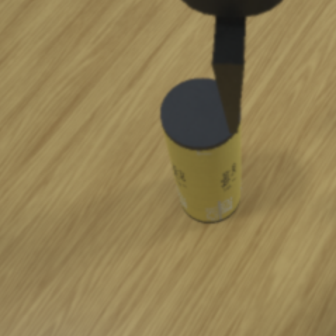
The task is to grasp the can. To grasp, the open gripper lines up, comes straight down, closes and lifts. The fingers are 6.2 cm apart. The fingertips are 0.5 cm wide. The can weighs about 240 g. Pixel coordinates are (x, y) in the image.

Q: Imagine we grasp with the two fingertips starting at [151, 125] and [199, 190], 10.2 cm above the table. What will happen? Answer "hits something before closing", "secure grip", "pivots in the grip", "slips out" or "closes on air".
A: slips out
